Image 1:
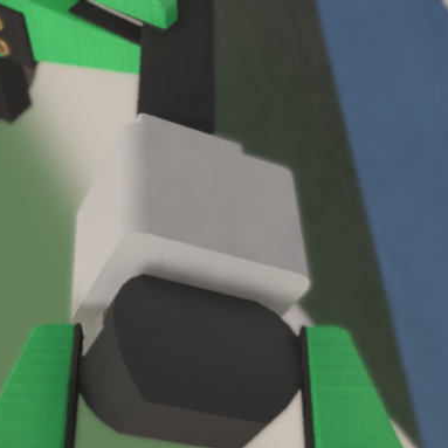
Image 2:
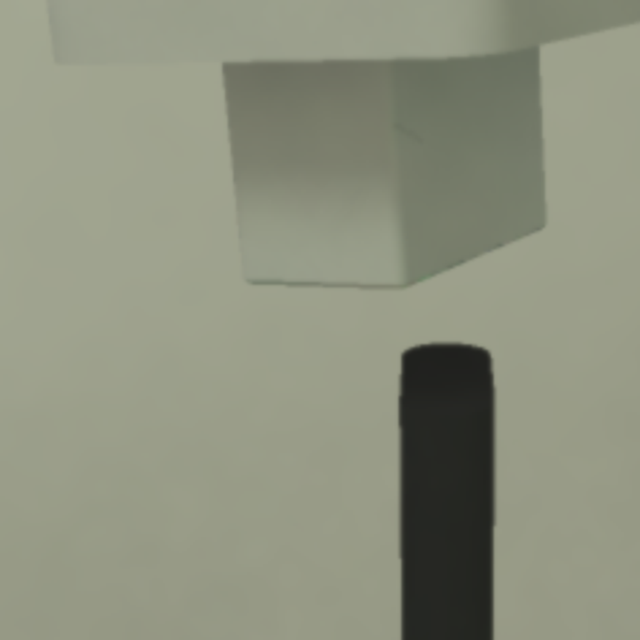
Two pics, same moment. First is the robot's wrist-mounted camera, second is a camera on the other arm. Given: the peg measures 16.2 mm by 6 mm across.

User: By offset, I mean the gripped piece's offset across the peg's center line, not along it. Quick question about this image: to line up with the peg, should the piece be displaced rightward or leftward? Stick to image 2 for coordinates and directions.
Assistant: It should be displaced rightward.
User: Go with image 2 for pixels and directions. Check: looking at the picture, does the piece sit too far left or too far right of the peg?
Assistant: Too far left
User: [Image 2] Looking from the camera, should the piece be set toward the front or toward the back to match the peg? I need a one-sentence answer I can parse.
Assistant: It should be set toward the front.
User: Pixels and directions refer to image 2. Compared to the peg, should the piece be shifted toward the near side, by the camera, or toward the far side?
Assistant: Toward the near side, 1 mm.
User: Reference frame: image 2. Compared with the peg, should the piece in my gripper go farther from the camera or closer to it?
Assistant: It should go closer to the camera.
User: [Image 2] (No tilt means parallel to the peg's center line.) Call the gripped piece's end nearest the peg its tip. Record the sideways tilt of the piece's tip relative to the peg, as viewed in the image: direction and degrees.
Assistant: Right, 3°
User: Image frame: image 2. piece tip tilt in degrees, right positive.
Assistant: 3
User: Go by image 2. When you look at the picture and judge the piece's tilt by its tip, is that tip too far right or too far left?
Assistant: The tip is too far right.
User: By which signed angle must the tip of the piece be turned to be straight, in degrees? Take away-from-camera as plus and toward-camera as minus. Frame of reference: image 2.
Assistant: +3°
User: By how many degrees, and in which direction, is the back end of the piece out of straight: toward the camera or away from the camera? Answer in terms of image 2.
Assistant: 3°, away from the camera
